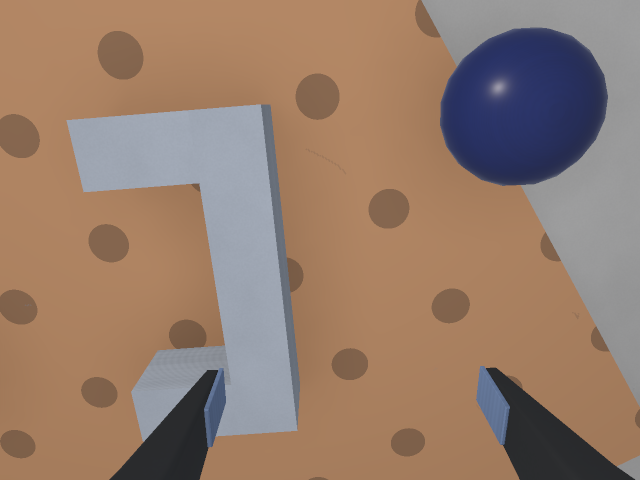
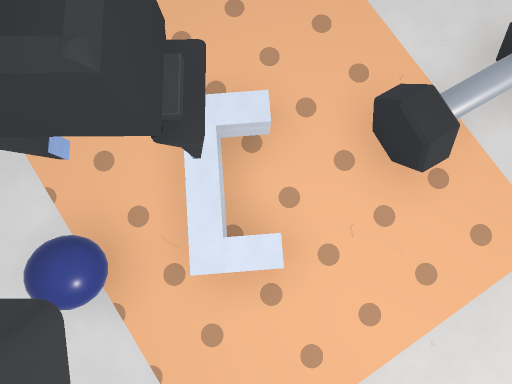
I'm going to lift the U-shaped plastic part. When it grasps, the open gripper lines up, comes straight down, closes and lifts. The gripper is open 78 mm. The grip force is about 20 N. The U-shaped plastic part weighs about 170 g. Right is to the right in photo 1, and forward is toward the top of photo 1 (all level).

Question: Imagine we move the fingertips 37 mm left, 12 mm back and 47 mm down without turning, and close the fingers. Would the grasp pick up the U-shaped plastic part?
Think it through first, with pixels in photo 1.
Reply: Open fingertips: (161, 340) and (348, 339)
Their height above the table: 30 mm
Way in: clear.
The fingers overlap it by 3 mm from their tips.
Width at the pads: 26 mm
Once gripped, the pads press on it head-on.
Weight: about 170 g
Center of mass: (224, 275), 28 mm horizontally from the middle of where it's gripped
The pads can hold that.
Answer: Yes.

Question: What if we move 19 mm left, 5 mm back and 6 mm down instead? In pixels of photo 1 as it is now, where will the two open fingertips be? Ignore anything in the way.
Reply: (171, 387) and (411, 385)

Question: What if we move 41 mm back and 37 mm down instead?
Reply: (249, 416) and (436, 415)

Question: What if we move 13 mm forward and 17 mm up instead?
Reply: (209, 380) and (504, 377)

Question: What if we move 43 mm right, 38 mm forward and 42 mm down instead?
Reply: (357, 229) and (564, 227)

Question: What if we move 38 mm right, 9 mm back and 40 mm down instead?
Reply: (342, 343) and (536, 342)

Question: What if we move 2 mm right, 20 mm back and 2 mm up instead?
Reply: (234, 443) and (480, 441)

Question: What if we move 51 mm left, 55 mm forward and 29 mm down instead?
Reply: (79, 192) and (313, 190)
